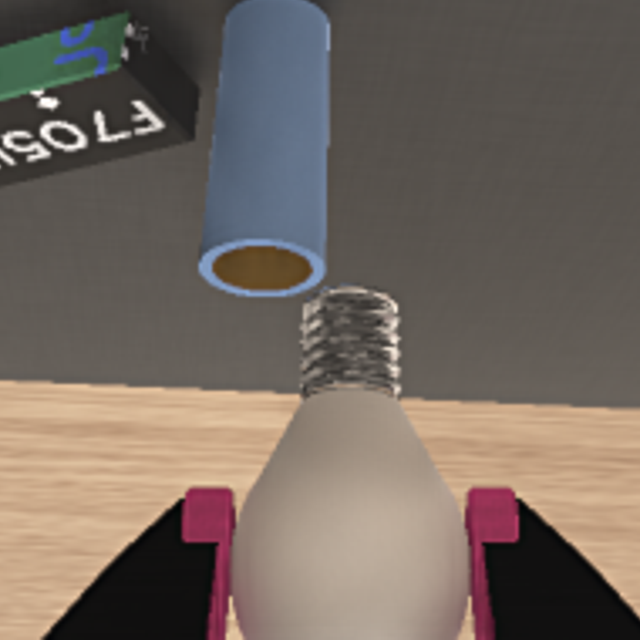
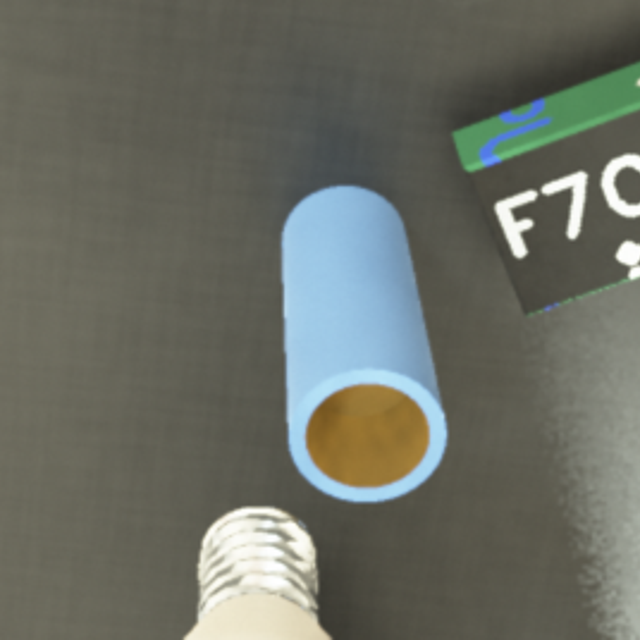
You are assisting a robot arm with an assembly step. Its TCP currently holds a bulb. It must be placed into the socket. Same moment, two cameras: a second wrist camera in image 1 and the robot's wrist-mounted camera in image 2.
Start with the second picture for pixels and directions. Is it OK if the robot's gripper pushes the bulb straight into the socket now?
No. Move the bulb 12.2 mm to the right and 6.8 mm toward the viewer. Then slide it straight in.
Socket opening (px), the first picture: (262,269)
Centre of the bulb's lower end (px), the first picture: (350,304)
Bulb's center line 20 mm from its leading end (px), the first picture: (350,487)
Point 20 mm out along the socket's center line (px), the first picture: (252,432)
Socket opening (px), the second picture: (367,436)
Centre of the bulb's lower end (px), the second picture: (257,549)
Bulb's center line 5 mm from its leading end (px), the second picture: (257,587)
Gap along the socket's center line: 8.0 mm
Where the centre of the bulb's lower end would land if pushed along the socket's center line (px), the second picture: (257,494)
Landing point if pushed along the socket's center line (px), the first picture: (350,242)
